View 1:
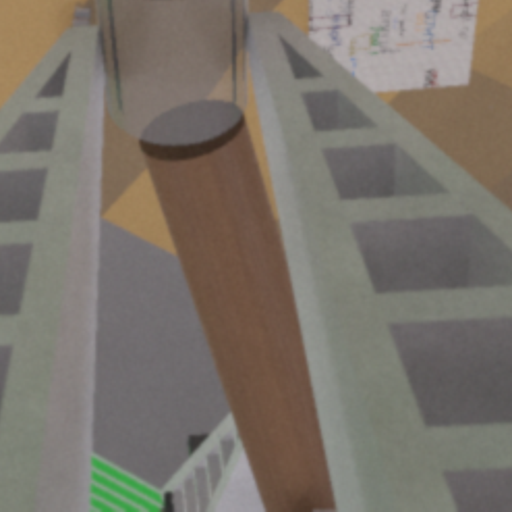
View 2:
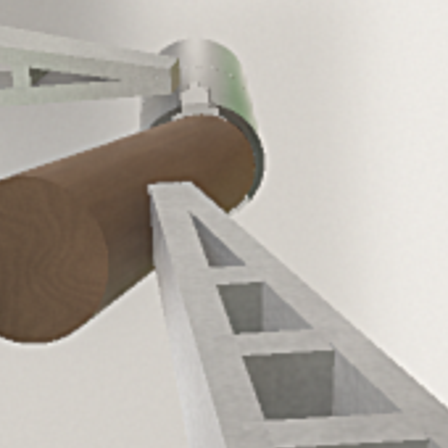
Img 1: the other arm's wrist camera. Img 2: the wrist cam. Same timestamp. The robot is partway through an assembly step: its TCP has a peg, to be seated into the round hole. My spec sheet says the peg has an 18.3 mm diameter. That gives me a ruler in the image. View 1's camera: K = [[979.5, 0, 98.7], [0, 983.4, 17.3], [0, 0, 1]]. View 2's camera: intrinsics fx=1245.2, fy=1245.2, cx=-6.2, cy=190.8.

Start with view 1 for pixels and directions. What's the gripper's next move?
Swing the peg's back end 13° to the left and 12° away from the viewer, pivoting on its tip. Move the peg 2 mm to the left. Then push it straight in.
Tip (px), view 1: (191, 128)
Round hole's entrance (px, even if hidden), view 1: (176, 95)
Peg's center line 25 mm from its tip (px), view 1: (229, 247)
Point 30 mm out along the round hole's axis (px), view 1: (183, 222)
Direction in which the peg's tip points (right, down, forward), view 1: [-0.30, -0.88, -0.38]
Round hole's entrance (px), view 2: (200, 164)
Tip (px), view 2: (202, 166)
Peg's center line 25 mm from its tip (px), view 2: (169, 184)
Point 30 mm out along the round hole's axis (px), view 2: (204, 223)
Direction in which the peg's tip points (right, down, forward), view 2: [0.36, -0.13, 0.92]
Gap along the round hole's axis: 8 mm
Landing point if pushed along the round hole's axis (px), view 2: (201, 152)
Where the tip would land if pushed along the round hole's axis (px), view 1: (189, 93)
